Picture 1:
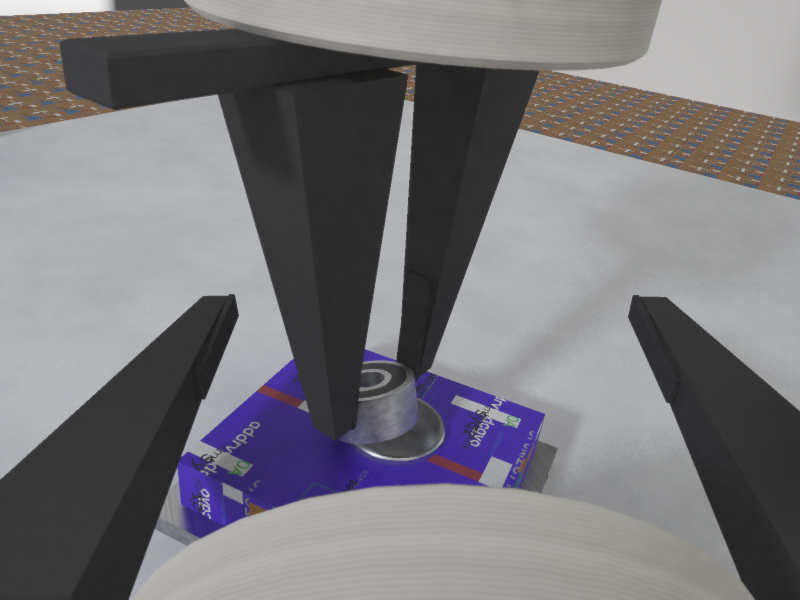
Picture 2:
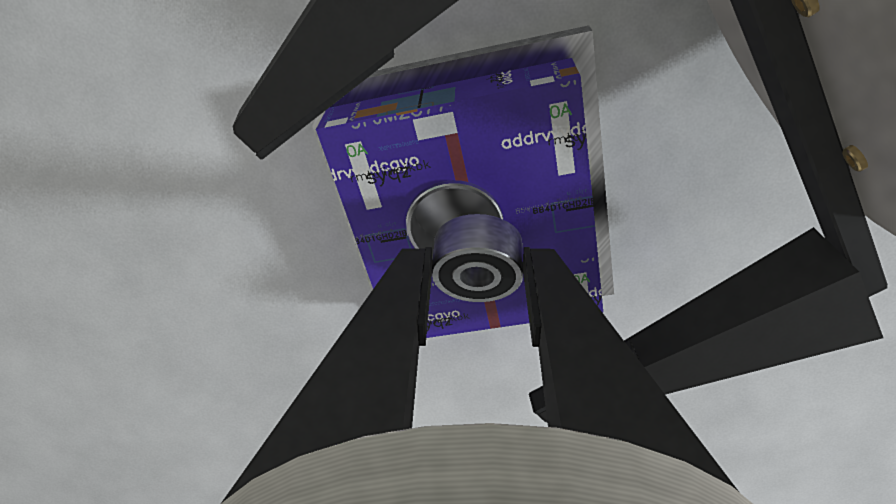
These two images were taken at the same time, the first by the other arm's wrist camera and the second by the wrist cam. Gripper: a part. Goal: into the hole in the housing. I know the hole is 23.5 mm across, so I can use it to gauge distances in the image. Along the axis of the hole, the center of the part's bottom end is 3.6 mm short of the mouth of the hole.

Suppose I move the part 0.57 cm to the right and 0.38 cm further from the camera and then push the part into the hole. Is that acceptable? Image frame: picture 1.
Not yet. Swing the part's tail end 13.4 deg to the right and 11.5 deg nearer to the camera, pivoting on its leading end. Then make that move, and slide it straight in.
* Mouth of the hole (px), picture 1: (395, 423)
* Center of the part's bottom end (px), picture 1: (372, 419)
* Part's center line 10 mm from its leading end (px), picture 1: (367, 382)
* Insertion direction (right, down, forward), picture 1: [-0.10, 0.86, 0.50]
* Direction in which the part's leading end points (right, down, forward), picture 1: [0.12, 0.94, 0.31]
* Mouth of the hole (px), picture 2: (454, 227)
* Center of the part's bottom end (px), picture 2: (478, 243)
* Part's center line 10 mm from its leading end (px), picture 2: (477, 274)
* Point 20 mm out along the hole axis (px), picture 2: (452, 272)
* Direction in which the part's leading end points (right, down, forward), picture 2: [0.06, -0.78, 0.62]
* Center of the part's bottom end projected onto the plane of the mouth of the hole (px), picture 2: (478, 236)
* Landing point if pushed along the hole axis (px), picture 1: (371, 430)
